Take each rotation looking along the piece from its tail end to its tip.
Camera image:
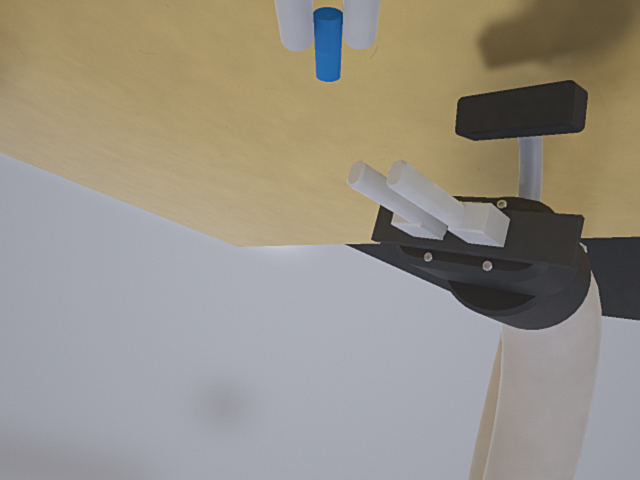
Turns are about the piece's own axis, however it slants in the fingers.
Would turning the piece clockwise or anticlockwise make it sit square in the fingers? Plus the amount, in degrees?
Anticlockwise, 5°
